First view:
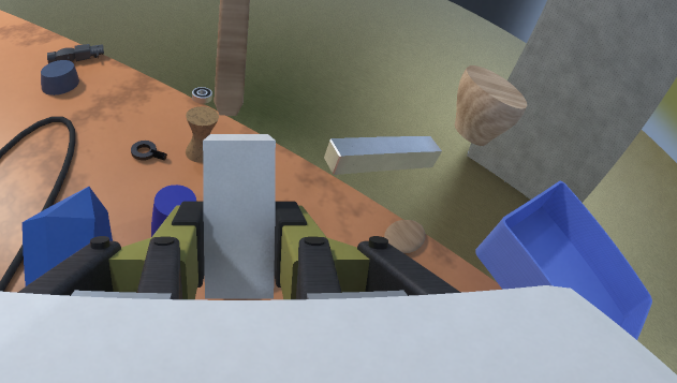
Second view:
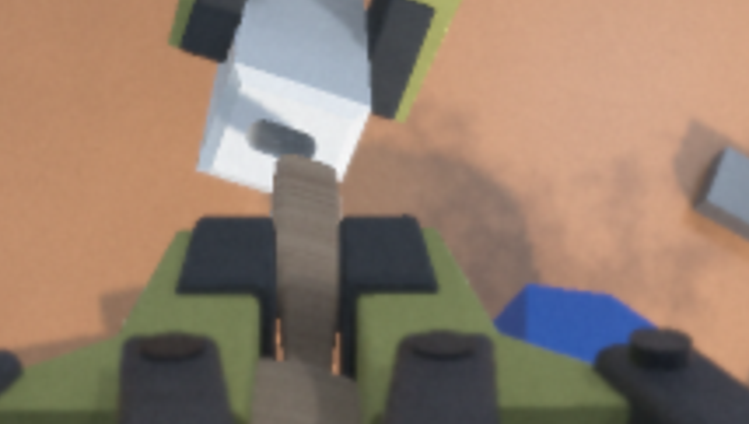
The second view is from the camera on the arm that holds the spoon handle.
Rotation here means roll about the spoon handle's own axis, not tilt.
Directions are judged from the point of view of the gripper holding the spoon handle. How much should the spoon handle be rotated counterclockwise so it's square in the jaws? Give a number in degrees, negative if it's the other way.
16

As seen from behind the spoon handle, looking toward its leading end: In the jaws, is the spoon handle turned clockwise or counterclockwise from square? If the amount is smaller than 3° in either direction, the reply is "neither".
clockwise

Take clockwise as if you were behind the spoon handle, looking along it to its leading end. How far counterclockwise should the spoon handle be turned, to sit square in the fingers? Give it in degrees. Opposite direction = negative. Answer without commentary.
16
